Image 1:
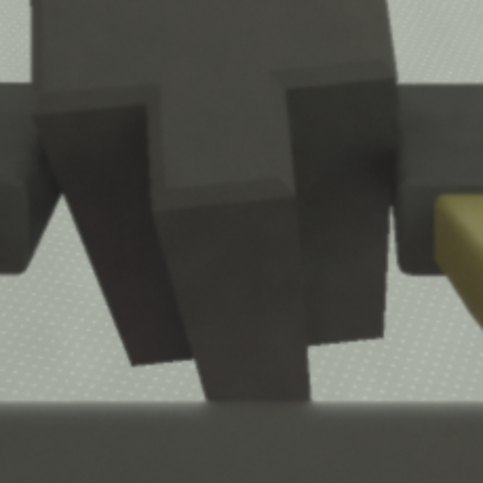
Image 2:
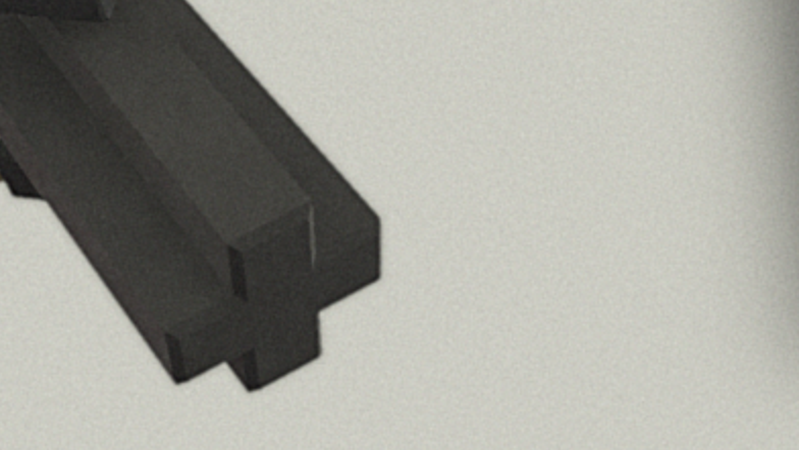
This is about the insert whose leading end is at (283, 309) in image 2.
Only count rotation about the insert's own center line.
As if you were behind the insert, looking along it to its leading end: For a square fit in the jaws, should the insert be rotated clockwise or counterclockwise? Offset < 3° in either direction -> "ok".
Clockwise

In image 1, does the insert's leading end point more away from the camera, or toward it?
Away
